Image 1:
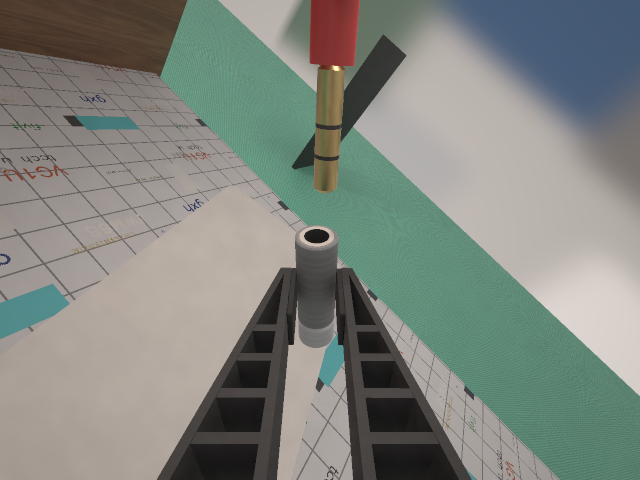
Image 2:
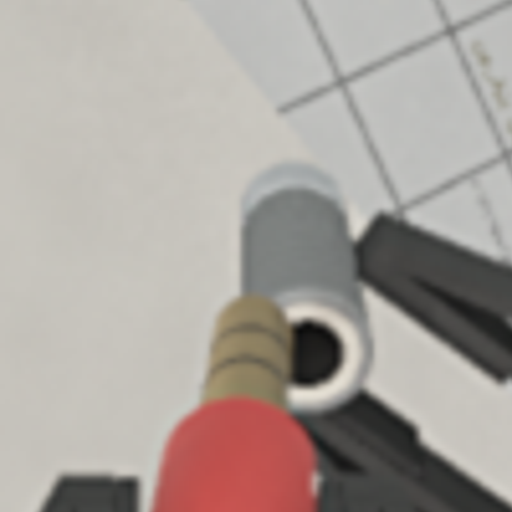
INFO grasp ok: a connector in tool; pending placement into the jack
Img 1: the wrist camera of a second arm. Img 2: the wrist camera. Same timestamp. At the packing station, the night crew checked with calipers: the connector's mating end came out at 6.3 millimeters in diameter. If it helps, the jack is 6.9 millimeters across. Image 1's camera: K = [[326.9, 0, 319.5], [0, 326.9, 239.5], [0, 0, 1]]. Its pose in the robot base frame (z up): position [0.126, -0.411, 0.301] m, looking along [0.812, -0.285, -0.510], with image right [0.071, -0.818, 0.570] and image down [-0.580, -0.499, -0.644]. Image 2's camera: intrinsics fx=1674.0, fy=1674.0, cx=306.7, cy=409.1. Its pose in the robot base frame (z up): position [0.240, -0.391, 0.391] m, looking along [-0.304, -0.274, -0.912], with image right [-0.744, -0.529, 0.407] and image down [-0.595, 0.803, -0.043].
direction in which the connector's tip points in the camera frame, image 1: [-0.04, 0.85, 0.52]
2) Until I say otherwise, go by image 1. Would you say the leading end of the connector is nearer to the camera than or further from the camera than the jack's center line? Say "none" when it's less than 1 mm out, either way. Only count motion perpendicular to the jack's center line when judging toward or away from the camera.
further
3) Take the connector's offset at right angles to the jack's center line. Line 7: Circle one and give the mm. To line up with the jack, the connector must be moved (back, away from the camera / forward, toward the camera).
Forward, toward the camera, 7.8 mm
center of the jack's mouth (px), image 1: (316, 236)
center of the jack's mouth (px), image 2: (307, 353)
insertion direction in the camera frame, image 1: [-0.01, 0.81, 0.58]
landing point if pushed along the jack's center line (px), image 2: (251, 286)
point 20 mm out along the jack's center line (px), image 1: (317, 165)
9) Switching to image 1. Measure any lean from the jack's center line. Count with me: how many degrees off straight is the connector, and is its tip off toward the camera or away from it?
4 degrees, toward the camera.
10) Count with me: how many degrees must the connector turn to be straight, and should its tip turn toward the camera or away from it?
4 degrees, away from the camera.
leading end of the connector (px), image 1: (324, 189)
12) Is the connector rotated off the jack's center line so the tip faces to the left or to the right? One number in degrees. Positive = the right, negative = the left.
-2
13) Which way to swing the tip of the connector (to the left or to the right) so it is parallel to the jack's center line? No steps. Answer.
right
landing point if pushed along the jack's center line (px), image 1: (324, 220)
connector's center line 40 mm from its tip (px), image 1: (334, 9)
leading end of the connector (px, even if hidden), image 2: (253, 328)
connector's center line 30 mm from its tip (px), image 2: (238, 470)
